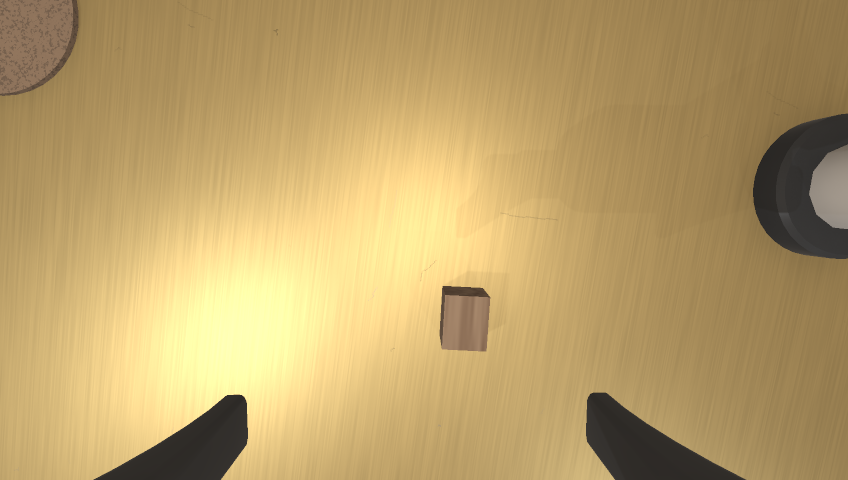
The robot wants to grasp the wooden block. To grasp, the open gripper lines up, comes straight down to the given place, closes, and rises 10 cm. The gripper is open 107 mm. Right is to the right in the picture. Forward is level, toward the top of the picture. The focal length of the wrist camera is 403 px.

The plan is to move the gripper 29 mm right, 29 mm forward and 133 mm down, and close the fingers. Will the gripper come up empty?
Yes

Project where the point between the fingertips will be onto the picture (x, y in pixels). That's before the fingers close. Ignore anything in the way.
[463, 265]

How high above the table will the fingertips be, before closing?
10 mm

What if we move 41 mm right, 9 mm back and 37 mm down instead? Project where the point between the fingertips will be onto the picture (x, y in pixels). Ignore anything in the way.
[517, 391]

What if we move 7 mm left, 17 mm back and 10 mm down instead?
[398, 452]

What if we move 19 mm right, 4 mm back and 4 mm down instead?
[476, 424]

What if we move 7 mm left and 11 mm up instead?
[393, 438]
